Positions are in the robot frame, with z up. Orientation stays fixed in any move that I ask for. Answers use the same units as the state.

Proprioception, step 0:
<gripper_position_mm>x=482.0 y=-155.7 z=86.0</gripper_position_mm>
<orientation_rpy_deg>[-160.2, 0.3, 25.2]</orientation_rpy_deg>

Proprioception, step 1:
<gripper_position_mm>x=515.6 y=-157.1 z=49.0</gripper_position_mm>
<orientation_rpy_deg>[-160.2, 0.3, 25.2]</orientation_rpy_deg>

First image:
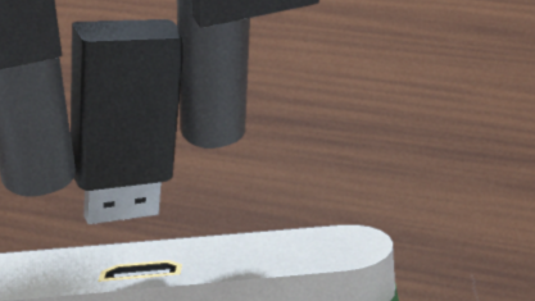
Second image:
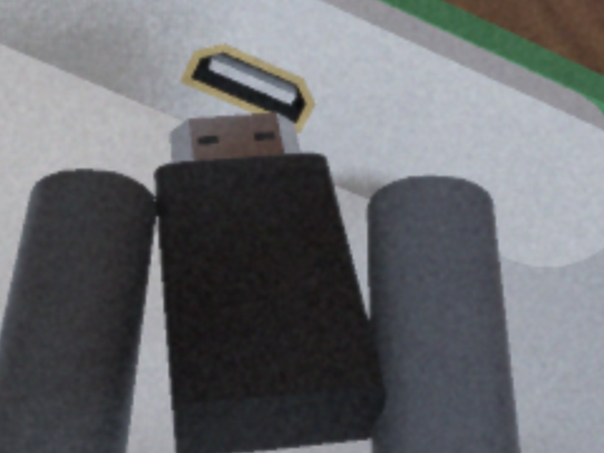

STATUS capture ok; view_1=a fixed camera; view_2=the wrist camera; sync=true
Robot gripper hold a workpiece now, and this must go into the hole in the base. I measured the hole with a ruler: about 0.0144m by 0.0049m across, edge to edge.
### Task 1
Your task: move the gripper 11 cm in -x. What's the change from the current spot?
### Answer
x=-110.0 y=0.0 z=0.0
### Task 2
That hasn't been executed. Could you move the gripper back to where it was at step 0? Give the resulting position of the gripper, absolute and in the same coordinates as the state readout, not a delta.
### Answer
x=482.0 y=-155.7 z=86.0
